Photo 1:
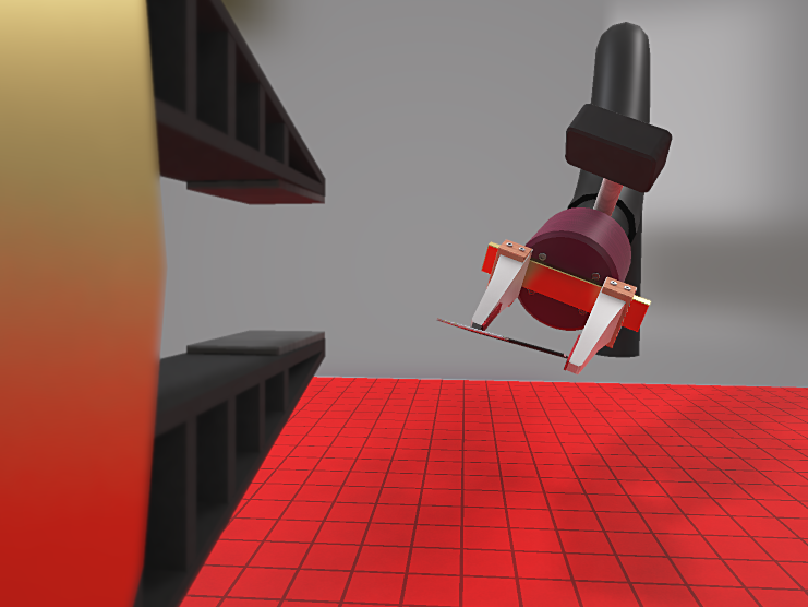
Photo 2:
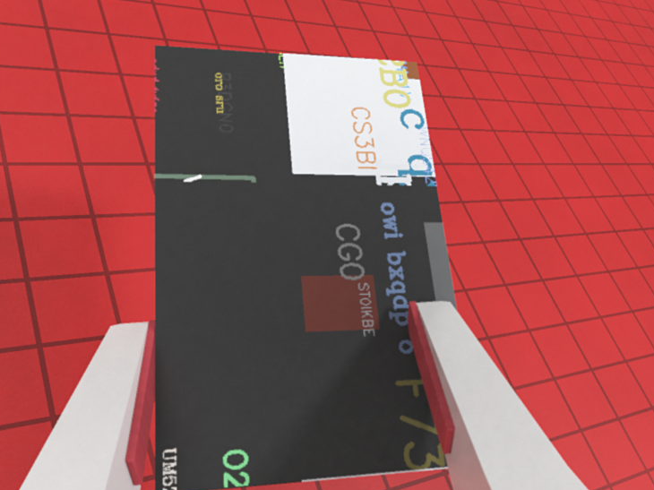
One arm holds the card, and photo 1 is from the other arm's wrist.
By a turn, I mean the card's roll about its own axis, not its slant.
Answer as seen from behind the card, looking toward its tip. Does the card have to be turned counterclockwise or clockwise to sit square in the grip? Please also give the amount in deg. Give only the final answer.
Counterclockwise, 7 degrees
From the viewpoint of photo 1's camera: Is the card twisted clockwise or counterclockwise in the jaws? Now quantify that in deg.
Counterclockwise, 7 degrees
